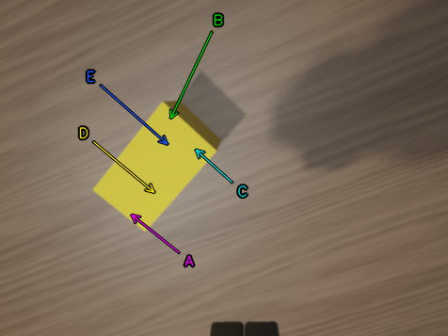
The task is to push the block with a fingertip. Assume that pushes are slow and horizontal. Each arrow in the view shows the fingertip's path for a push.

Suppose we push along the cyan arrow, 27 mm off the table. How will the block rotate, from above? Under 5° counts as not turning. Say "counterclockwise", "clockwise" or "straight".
counterclockwise
